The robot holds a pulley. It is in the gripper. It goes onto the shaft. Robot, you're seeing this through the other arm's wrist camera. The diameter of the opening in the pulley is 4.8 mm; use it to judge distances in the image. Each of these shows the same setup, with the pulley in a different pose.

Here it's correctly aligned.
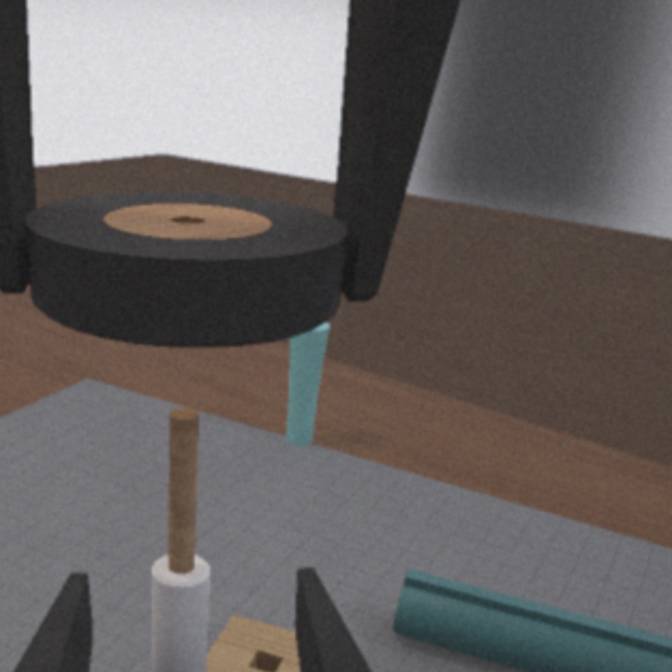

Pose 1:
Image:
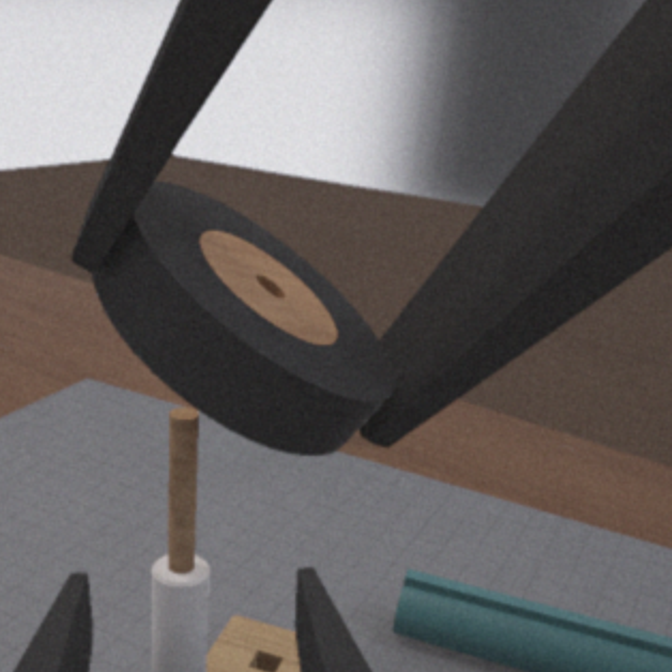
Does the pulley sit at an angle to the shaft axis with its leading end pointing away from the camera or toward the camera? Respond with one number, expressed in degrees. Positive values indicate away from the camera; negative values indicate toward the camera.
8
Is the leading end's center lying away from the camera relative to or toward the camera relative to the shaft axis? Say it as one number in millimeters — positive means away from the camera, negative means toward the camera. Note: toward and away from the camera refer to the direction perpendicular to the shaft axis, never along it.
-4.6
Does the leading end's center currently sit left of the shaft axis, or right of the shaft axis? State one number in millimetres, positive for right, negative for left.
5.5

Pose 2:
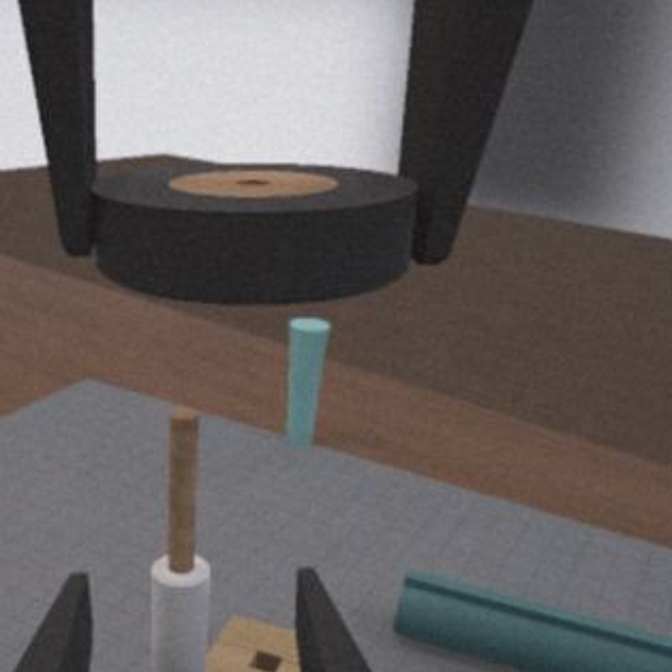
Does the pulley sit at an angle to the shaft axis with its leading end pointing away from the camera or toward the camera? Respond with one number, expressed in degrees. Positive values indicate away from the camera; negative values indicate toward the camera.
-1
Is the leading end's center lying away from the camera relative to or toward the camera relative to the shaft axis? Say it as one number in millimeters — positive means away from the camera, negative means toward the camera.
0.6
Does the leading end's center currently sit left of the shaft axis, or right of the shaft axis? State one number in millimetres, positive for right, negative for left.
9.0

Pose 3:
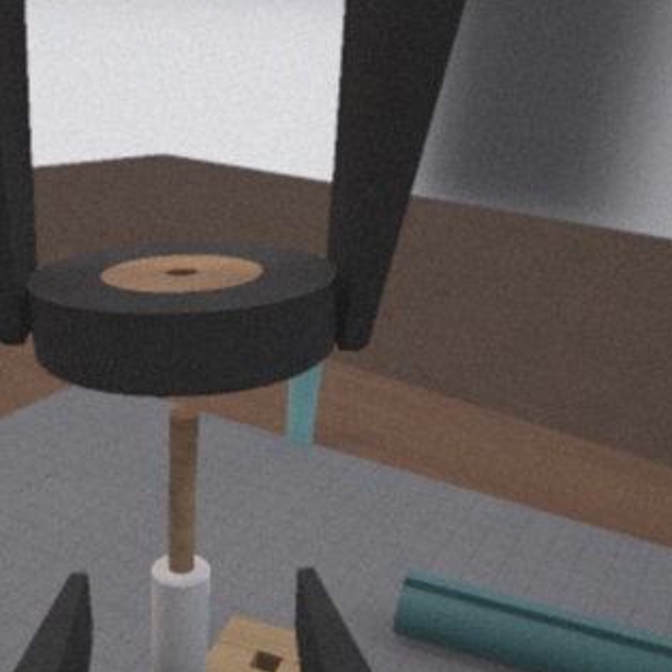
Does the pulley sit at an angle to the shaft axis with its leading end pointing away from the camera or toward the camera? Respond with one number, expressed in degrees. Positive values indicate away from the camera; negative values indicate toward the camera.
-2
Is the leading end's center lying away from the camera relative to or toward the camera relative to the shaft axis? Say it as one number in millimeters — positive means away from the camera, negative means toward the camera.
0.1
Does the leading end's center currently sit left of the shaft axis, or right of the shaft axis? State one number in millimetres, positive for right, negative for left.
0.0

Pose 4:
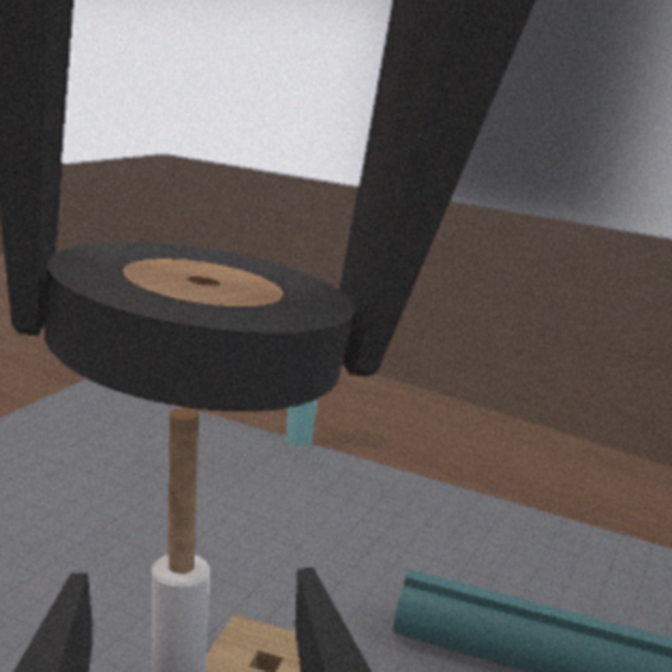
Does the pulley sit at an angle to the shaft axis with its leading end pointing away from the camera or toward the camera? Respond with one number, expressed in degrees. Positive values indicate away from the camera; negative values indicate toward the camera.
-1
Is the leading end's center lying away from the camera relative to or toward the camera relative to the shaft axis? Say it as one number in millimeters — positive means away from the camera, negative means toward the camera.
0.2
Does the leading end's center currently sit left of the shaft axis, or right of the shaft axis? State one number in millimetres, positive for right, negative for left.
1.2
